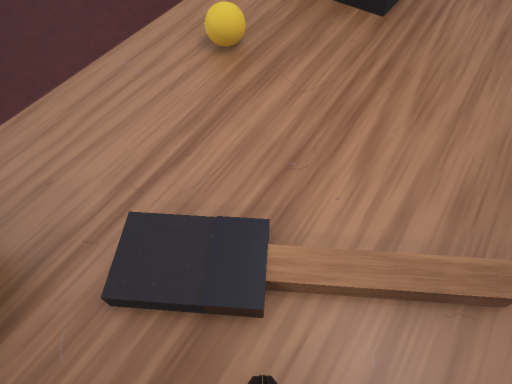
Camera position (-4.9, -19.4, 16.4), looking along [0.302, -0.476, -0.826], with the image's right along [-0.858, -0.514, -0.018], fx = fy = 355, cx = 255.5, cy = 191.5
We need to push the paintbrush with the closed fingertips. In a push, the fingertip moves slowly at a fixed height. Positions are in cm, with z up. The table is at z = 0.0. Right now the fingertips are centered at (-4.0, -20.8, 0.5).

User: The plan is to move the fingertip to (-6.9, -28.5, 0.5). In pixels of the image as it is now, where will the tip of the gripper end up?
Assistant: (395, 260)

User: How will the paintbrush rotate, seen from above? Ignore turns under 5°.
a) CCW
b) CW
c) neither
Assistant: a

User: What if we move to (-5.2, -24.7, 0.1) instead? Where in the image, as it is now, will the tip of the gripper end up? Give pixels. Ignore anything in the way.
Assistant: (328, 315)

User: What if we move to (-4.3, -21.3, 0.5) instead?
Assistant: (275, 375)
